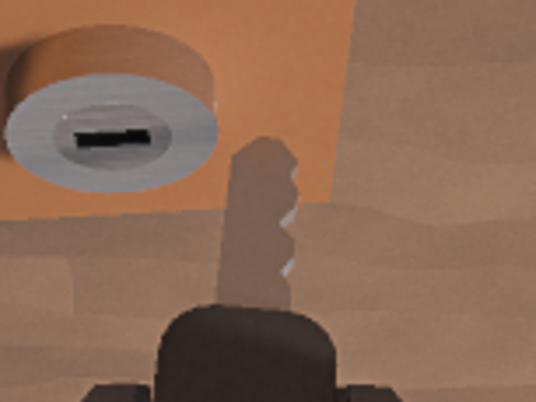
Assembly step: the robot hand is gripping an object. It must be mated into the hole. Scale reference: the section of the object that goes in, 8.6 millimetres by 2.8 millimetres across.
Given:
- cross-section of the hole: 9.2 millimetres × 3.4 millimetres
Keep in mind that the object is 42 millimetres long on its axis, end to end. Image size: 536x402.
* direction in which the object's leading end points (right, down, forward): [0.10, -0.92, 0.38]
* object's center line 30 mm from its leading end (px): (246, 373)

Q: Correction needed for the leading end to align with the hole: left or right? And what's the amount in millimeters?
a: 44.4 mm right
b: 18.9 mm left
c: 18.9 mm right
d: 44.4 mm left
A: b

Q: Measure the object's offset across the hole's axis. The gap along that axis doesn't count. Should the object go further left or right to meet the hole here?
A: left

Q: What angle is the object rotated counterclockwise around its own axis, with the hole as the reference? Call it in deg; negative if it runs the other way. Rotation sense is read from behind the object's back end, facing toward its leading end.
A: -1
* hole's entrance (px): (112, 138)

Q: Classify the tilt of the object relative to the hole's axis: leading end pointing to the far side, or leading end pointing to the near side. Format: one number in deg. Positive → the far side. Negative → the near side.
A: 0

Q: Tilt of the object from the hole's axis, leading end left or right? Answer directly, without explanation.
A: right

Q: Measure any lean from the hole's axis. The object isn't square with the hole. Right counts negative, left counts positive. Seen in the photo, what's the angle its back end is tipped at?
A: 9°
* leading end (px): (269, 143)

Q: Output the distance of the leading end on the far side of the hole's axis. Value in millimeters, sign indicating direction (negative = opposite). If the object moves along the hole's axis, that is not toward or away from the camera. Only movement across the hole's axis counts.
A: -2.5

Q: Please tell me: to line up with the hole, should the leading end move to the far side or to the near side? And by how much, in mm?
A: far side, 2.5 mm
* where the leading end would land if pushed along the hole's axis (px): (267, 118)
